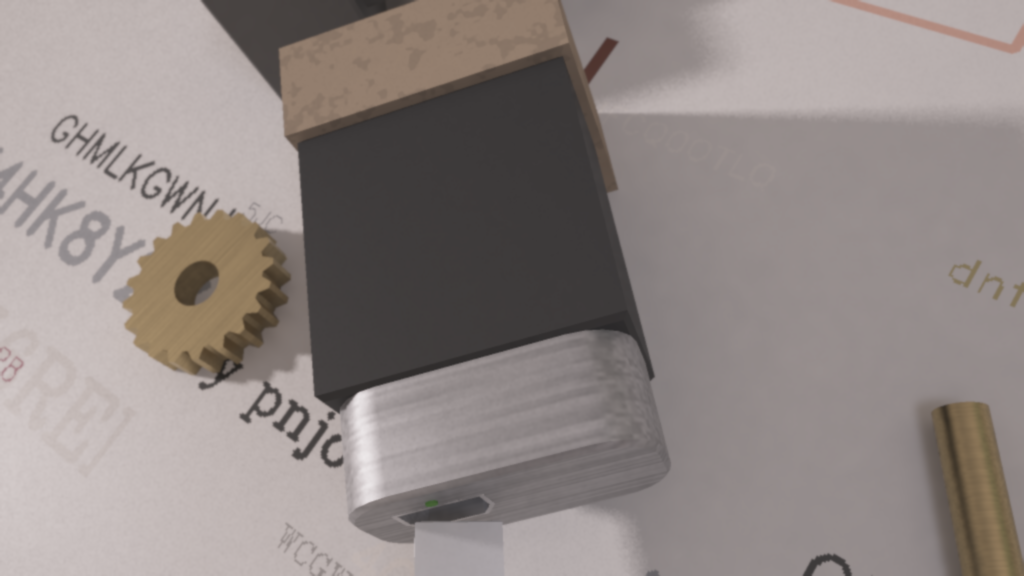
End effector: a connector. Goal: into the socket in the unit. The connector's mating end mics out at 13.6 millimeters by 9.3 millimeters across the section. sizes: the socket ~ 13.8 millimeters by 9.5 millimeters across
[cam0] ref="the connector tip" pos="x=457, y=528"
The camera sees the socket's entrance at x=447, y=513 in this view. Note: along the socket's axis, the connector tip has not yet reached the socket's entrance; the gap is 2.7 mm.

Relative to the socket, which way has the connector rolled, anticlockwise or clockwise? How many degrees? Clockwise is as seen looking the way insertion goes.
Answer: 22° clockwise

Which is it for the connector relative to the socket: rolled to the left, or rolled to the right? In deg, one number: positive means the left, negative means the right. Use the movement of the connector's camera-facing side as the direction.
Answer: -22

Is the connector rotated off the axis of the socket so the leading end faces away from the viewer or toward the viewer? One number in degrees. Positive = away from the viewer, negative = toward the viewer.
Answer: 0

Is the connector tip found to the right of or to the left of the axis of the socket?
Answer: right

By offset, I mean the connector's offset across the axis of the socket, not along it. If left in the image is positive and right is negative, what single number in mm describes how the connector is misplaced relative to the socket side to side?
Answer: -1.2 mm

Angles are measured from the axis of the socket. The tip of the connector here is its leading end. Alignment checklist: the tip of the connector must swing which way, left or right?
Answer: left

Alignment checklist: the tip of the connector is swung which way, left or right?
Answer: right

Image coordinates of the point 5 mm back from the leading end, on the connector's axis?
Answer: x=457, y=560

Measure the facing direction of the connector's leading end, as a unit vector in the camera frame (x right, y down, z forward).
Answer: [-0.04, -0.87, 0.49]

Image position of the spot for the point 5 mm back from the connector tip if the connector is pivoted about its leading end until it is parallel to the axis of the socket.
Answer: x=461, y=560

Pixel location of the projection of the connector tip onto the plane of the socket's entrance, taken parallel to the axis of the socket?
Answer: x=455, y=511
